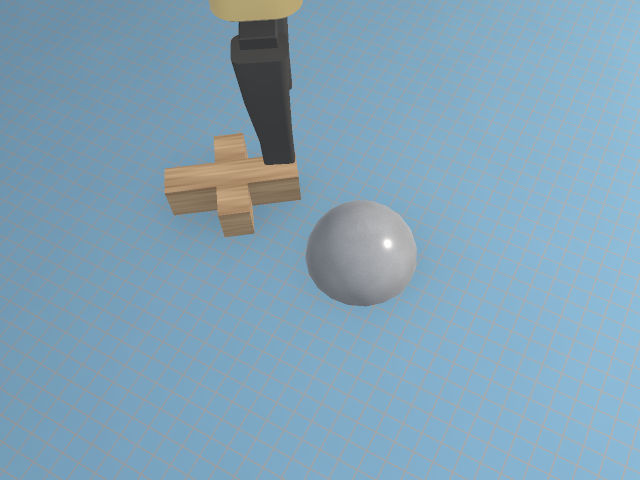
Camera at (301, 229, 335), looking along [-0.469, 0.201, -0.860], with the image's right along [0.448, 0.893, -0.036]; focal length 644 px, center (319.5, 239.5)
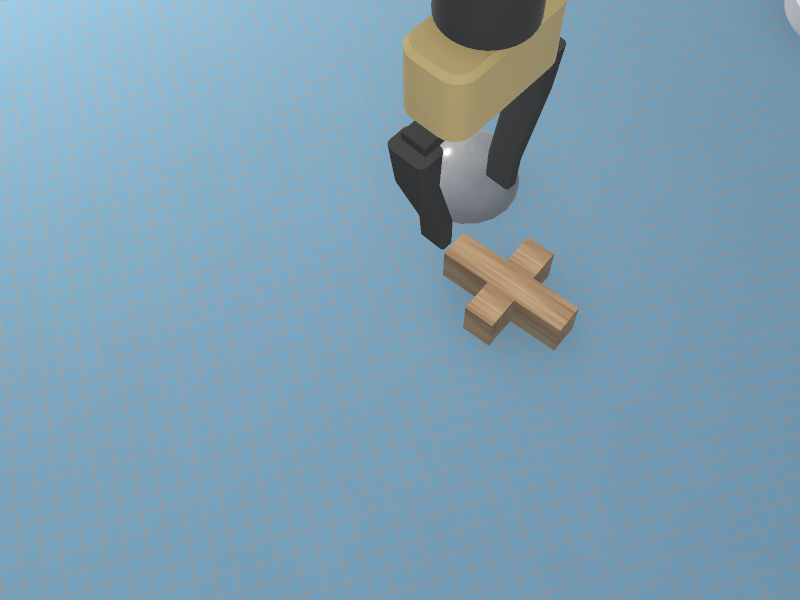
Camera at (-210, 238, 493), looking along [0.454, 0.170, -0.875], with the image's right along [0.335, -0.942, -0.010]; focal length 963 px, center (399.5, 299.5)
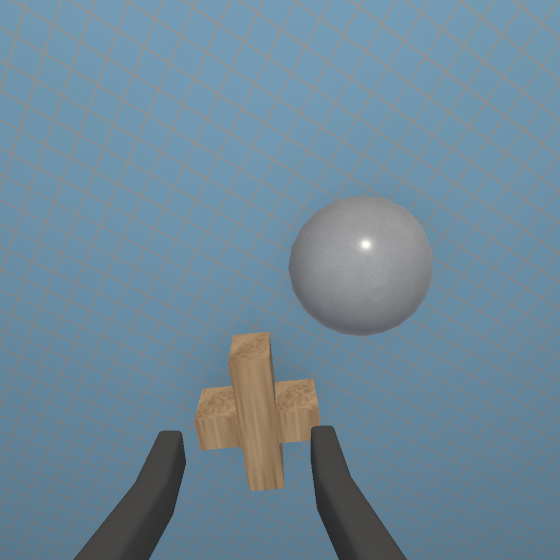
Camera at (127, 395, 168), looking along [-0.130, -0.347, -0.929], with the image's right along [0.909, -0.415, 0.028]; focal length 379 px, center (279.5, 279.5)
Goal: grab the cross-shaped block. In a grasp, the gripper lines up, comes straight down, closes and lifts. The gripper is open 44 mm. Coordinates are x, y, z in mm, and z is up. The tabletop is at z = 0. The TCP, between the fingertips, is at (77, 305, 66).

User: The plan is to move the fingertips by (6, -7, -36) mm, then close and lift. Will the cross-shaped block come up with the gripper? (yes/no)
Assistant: no
